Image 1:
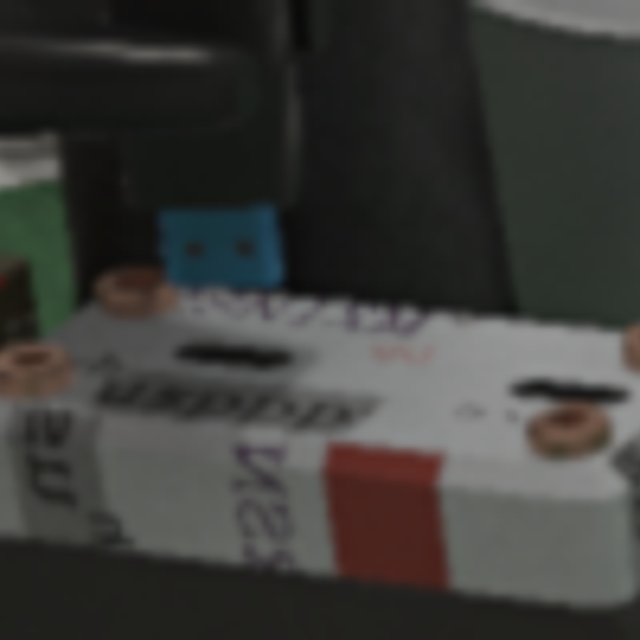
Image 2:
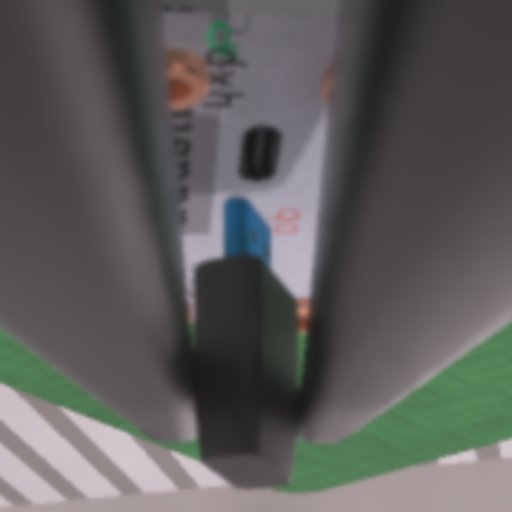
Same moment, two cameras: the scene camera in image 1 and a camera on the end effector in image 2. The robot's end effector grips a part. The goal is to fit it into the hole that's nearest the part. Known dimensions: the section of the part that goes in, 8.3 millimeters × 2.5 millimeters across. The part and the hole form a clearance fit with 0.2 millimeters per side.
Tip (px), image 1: x=225, y=284
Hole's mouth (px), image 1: x=233, y=356
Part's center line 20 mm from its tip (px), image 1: x=196, y=18
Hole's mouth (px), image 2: x=259, y=154
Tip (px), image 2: x=248, y=214
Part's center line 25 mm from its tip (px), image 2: x=246, y=467
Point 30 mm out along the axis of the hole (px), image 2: x=265, y=447
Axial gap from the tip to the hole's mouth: 6.1 mm
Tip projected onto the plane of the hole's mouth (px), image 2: x=247, y=159
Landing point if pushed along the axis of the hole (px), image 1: x=237, y=363
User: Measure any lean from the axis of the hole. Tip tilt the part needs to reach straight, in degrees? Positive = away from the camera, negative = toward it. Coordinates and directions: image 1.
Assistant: -3°
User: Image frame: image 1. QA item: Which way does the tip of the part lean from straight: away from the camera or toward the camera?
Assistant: The tip leans 3° away from the camera.
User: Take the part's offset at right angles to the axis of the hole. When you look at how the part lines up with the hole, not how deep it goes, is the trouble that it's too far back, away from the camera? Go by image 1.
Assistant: No
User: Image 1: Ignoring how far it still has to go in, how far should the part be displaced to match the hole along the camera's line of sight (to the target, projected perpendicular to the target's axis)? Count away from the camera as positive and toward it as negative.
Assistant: +1.4 mm
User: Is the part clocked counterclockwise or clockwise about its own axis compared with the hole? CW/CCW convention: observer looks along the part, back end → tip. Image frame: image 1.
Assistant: Counterclockwise
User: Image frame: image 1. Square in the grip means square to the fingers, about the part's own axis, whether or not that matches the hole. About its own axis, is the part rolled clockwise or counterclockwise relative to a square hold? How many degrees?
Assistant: Counterclockwise, 21 degrees
